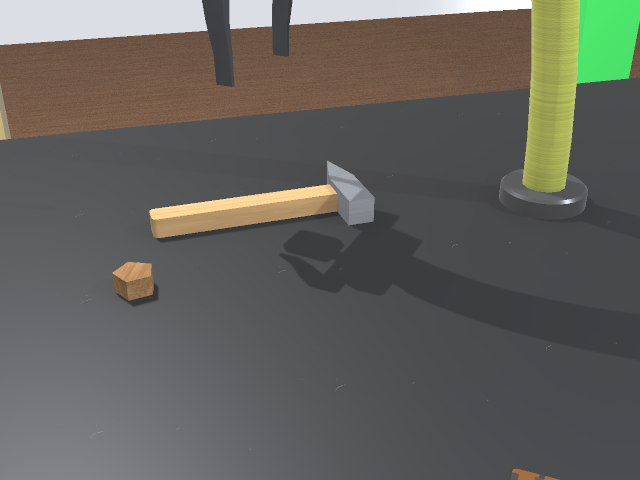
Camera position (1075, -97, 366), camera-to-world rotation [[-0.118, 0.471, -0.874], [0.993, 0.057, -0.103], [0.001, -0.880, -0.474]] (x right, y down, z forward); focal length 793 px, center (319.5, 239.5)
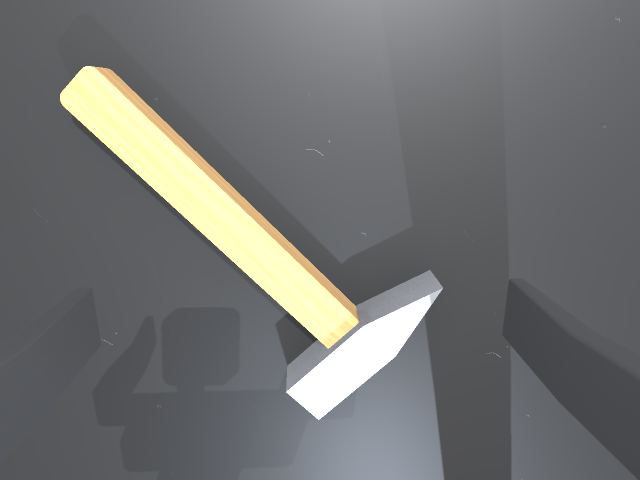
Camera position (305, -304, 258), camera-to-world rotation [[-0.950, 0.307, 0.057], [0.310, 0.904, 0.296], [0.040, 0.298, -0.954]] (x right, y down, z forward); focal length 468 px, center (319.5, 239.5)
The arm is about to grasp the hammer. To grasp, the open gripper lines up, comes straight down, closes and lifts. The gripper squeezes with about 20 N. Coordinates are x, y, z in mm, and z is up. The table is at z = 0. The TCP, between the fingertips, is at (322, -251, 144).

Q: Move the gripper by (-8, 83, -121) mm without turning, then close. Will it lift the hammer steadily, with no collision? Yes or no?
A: Yes

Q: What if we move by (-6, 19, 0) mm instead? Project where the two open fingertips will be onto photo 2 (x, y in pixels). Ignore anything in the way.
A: (147, 371) and (538, 360)

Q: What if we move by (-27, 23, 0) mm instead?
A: (225, 359) and (614, 349)

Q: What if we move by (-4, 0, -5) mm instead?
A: (117, 305) and (511, 296)

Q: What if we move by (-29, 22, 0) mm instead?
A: (231, 353) and (621, 343)
